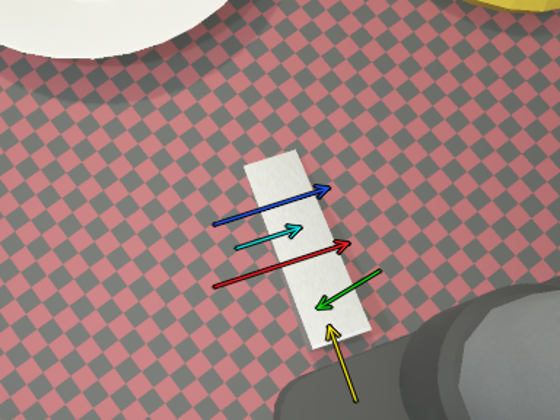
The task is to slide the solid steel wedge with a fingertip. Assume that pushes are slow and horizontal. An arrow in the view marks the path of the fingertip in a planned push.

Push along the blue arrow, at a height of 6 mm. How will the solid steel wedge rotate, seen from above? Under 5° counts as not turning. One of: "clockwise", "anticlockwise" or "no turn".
clockwise
